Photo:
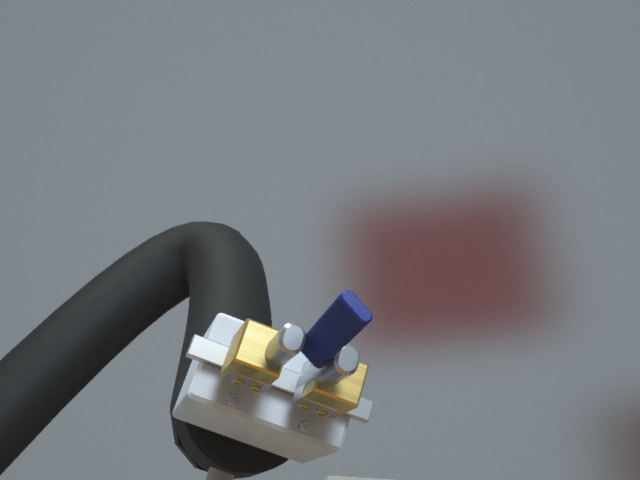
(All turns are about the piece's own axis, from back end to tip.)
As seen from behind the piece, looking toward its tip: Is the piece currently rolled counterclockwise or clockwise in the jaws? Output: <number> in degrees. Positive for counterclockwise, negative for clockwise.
+30
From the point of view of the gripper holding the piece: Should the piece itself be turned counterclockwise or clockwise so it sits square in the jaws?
clockwise
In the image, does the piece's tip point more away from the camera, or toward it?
toward
